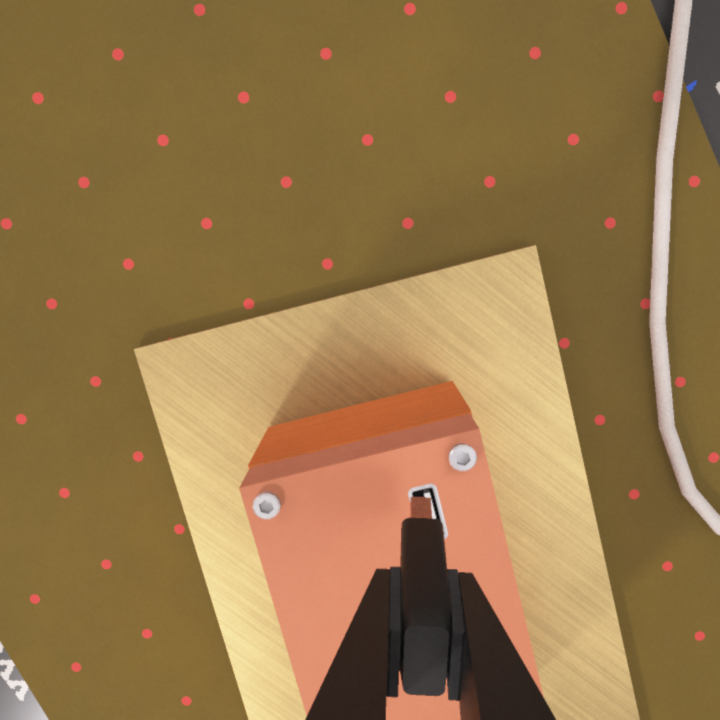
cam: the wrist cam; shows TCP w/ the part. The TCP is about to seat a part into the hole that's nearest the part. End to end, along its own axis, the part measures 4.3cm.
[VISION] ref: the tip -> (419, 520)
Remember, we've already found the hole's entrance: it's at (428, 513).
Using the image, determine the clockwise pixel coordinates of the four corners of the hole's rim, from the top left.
(411, 491), (432, 486), (444, 535), (423, 540)

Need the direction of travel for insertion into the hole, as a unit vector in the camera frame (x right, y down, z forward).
[0.01, -0.15, 0.99]

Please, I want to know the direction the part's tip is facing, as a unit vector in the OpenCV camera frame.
[0.06, -0.33, 0.94]

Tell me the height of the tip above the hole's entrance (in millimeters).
11.8 mm

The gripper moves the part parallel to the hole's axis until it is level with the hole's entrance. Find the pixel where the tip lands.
(416, 501)

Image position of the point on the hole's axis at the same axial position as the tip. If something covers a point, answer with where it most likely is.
(432, 533)

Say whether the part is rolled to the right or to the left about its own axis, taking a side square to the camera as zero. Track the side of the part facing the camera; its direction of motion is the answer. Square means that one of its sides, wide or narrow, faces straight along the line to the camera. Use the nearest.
right

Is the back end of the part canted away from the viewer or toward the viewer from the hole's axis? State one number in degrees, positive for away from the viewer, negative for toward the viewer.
9.4

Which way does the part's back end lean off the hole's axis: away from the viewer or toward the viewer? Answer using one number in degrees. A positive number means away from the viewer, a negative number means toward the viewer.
9.4

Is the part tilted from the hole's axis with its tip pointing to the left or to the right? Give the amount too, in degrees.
right, 4.8°

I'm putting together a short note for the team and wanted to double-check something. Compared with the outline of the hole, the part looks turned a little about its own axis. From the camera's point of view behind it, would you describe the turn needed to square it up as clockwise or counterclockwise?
Counterclockwise

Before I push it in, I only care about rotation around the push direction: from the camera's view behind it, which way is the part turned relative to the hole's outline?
Clockwise

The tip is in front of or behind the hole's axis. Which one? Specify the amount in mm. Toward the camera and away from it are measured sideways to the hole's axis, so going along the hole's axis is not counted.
in front, 3.7 mm

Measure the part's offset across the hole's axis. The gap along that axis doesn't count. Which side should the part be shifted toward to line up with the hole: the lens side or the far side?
the far side

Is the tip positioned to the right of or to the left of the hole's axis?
left

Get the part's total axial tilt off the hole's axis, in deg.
10.6°
